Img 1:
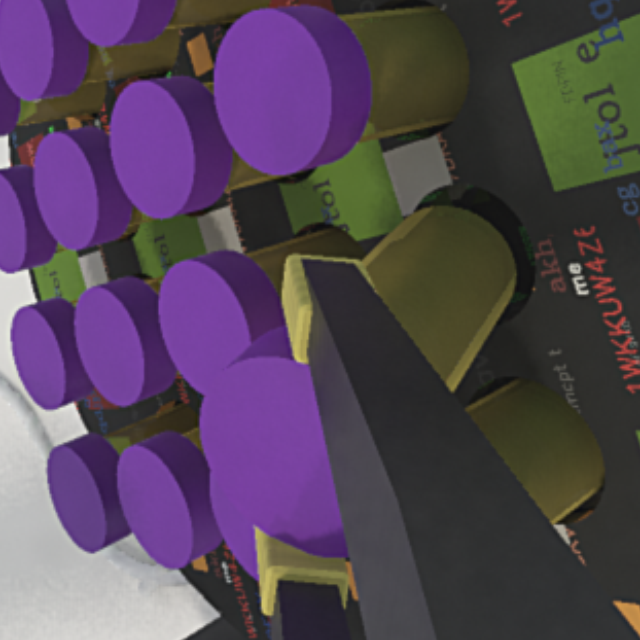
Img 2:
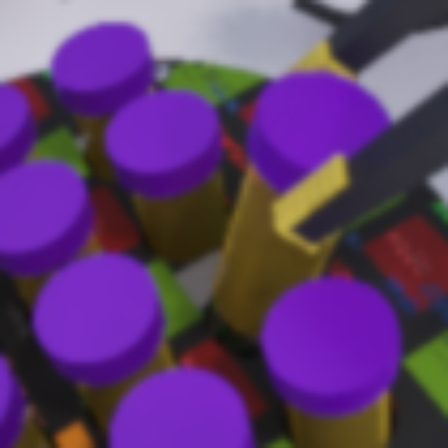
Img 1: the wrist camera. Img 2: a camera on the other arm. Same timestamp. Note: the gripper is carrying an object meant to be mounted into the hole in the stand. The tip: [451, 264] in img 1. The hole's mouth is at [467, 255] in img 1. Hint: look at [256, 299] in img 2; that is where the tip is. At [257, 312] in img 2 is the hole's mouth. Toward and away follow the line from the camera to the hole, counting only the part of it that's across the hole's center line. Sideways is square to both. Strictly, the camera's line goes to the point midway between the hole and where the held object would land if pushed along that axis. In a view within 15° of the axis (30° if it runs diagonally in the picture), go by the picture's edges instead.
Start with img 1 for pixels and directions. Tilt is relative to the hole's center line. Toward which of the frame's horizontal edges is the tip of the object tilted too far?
Toward the top edge

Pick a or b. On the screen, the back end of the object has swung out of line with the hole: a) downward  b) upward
a

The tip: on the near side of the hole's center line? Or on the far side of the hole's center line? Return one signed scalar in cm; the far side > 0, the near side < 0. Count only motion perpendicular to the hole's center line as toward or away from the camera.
-0.04

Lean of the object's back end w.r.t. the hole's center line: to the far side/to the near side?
near side

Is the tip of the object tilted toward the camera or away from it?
away
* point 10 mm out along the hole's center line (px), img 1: [430, 270]
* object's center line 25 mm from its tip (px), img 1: [399, 329]
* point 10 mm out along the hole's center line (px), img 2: [251, 287]
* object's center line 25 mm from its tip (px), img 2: [282, 233]
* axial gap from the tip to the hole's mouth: 0.52 cm
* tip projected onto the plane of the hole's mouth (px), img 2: [259, 311]
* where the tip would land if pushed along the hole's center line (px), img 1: [469, 256]
